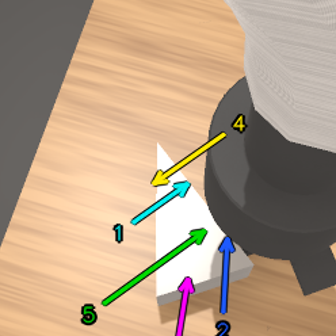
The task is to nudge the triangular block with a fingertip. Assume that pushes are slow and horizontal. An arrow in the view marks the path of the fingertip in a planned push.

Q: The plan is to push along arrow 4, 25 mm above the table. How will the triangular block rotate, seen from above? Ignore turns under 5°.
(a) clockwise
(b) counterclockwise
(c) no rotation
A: b
